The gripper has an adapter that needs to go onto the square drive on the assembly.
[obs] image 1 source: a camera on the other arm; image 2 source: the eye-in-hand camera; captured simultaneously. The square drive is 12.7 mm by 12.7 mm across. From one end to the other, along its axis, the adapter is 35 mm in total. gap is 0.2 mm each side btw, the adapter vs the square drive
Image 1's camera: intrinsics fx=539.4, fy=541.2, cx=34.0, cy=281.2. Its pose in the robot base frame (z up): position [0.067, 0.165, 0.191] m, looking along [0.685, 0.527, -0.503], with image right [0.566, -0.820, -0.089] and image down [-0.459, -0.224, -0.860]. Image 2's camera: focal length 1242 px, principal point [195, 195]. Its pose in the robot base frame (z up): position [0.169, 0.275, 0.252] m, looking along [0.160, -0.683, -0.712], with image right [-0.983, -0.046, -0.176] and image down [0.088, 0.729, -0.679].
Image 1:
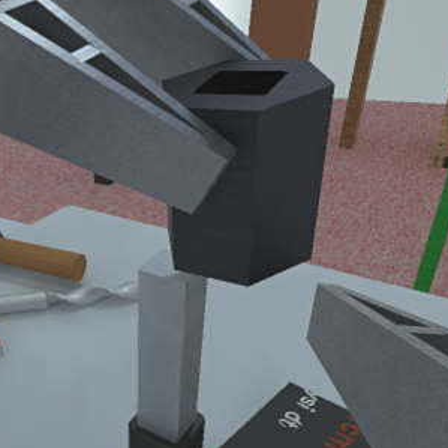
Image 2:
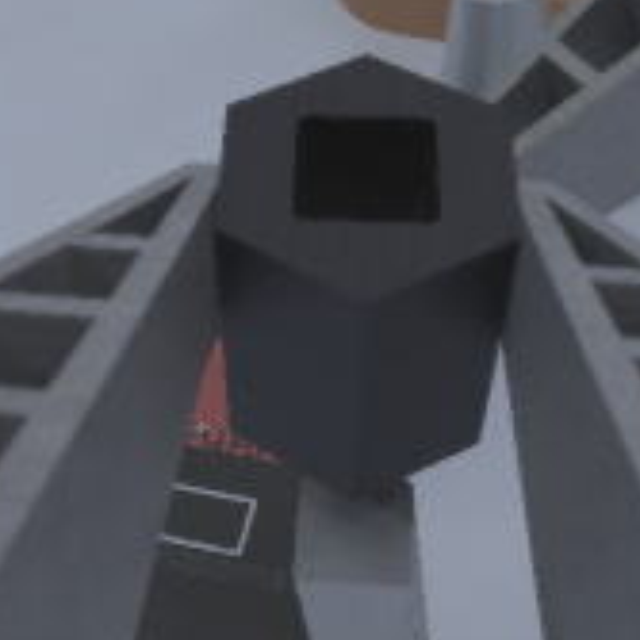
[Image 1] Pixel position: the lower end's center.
[234, 245]
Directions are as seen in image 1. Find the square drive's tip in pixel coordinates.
[173, 264]
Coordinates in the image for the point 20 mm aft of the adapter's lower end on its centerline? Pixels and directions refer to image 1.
[237, 159]
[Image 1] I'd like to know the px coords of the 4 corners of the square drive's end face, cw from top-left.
[137, 269], [162, 248], [210, 260], [186, 283]
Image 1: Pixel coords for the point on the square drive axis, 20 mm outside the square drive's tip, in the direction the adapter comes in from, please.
[177, 185]
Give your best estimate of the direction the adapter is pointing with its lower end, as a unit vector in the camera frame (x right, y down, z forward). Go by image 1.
[0.18, 0.81, 0.56]
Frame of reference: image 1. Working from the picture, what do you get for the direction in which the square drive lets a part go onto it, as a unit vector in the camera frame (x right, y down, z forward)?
[0.09, 0.86, 0.50]
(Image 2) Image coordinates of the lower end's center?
[353, 378]
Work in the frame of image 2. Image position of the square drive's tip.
[354, 529]
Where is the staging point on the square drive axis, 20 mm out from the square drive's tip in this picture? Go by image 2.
[336, 430]
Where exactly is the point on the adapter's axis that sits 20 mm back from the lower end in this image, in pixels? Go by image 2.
[360, 268]
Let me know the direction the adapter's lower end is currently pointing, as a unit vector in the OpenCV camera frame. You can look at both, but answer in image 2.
[0.06, 0.66, 0.75]
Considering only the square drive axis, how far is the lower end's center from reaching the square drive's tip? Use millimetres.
9 mm
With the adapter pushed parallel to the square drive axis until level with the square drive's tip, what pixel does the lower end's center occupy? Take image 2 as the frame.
[359, 421]
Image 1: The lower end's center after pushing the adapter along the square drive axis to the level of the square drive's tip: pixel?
[230, 280]
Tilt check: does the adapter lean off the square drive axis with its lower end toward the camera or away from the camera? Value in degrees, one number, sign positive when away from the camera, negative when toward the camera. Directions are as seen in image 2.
2
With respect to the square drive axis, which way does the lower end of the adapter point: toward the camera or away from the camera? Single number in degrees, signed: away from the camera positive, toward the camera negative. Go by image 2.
2
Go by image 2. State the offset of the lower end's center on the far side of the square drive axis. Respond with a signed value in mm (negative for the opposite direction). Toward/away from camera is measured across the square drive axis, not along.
14
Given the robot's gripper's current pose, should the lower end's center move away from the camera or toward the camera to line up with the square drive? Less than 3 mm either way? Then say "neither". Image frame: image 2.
Toward
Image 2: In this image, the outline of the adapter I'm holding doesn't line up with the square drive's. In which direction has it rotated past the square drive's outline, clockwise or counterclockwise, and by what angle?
Counterclockwise, 2°.
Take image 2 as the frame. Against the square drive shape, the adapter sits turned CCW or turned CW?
CCW
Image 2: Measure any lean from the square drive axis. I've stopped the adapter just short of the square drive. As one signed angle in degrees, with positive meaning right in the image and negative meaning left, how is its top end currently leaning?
7°
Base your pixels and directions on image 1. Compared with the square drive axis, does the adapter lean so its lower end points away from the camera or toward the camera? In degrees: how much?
Away, 6°
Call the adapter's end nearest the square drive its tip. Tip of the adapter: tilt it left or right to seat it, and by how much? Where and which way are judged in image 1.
Left by 4°
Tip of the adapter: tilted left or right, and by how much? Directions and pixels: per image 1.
Right by 4°
